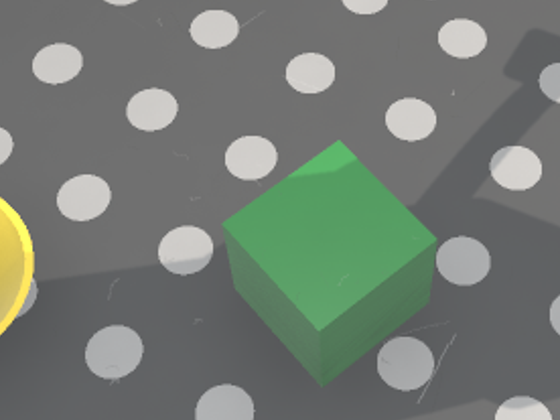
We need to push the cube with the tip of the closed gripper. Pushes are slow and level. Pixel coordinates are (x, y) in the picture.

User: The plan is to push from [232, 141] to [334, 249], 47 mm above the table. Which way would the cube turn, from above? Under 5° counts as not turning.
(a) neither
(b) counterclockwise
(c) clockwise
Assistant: a
